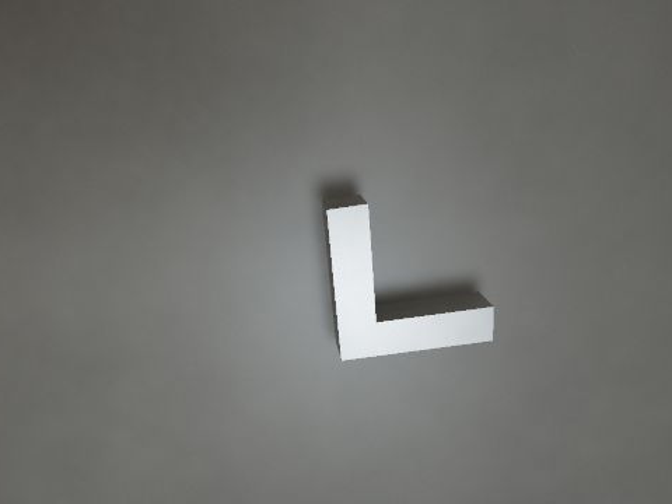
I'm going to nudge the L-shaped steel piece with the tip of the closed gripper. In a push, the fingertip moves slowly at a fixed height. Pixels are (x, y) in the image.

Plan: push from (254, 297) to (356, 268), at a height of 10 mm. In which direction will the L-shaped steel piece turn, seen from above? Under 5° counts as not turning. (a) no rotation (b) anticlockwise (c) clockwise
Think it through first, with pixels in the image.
In the image, it goes mostly right.
The center of mass is at (384, 298).
The push's line passes above the center of mass.
Pushing right, above the center of mass, turns it clockwise.
Answer: c
